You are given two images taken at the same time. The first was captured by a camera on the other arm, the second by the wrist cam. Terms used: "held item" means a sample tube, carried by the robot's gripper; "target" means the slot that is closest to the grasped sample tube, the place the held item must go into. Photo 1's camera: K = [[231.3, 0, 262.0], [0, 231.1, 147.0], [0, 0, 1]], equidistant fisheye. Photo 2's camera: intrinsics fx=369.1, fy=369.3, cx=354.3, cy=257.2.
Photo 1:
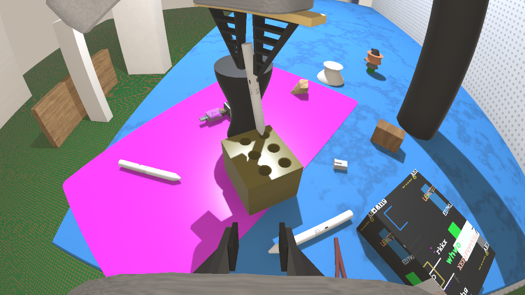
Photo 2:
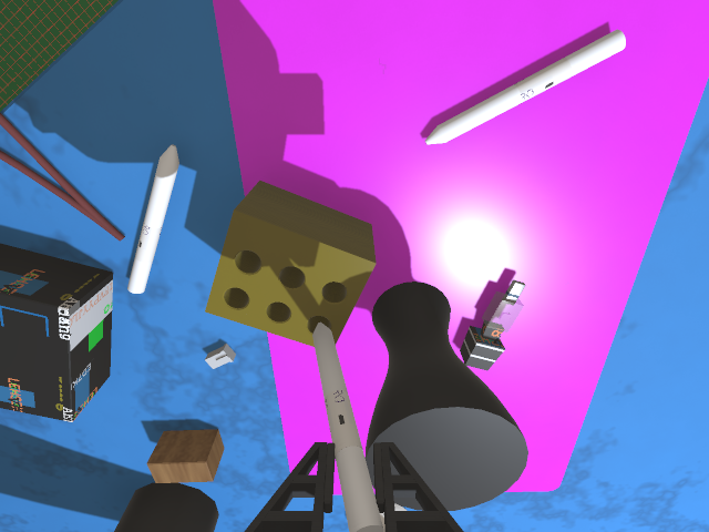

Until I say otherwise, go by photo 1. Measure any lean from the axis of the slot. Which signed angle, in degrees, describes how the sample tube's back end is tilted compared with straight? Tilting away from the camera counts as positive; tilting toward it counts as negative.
+9°
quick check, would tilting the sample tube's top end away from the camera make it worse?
yes
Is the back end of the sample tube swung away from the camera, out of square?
Yes
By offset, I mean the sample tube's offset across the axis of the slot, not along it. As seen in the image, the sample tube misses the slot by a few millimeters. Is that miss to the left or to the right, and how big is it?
To the left, 2 mm
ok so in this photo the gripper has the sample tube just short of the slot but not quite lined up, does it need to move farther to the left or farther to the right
farther to the right
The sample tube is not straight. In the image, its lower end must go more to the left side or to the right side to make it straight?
left
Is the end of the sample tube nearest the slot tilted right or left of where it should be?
right
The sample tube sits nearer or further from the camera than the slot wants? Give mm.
Nearer, 1 mm.
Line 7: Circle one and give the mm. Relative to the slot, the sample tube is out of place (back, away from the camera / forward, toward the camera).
Forward, toward the camera, 1 mm
